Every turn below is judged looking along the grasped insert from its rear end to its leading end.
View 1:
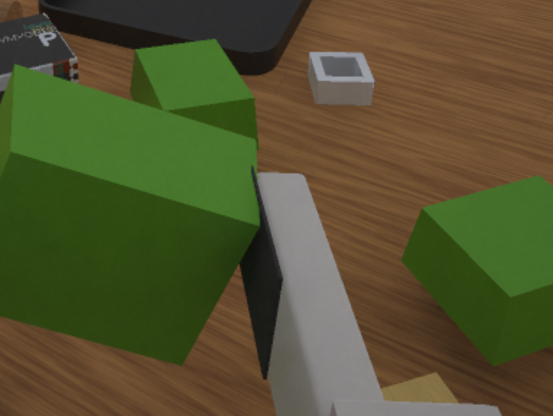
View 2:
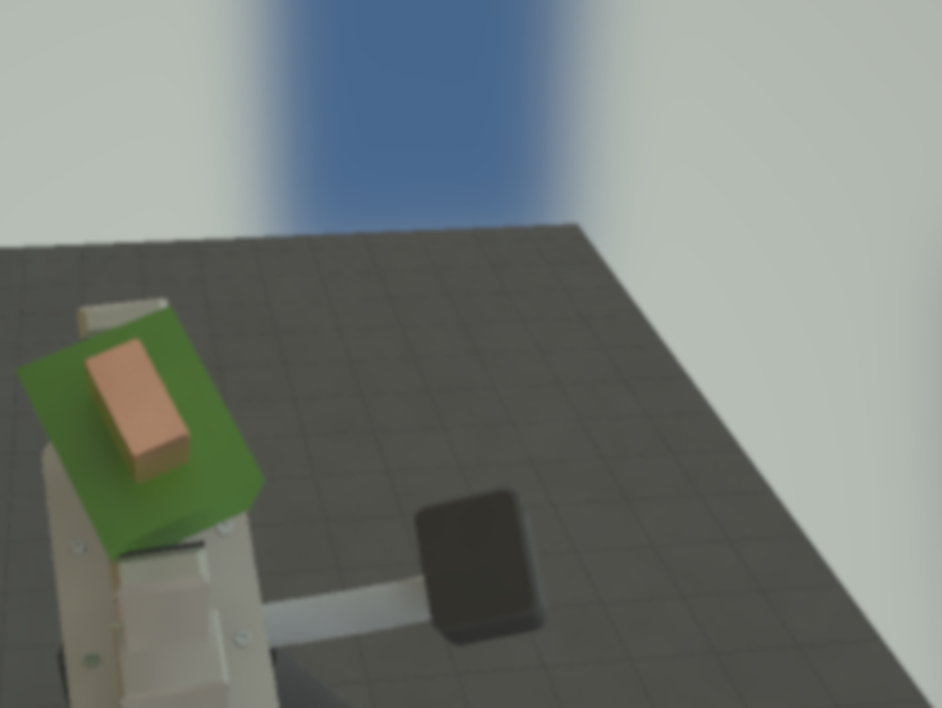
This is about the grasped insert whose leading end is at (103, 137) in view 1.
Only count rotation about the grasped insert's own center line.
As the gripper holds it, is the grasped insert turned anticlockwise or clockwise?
Clockwise
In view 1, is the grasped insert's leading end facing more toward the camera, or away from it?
Away
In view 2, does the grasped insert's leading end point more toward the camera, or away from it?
Toward
